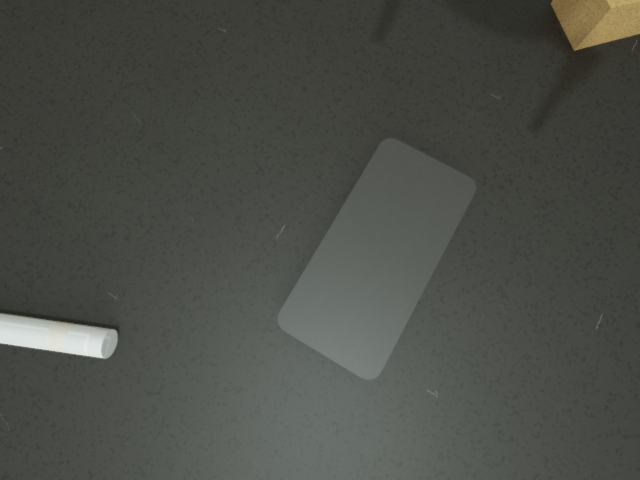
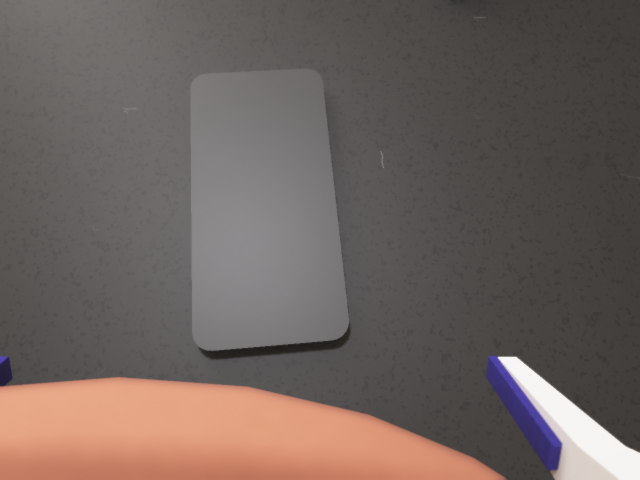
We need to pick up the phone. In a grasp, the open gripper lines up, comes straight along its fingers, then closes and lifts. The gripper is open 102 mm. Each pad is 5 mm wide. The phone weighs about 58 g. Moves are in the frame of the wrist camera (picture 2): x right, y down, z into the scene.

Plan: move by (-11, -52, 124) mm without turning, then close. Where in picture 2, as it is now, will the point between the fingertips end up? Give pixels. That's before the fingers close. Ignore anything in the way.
(266, 187)

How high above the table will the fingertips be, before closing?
6 mm

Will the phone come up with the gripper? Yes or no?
Yes
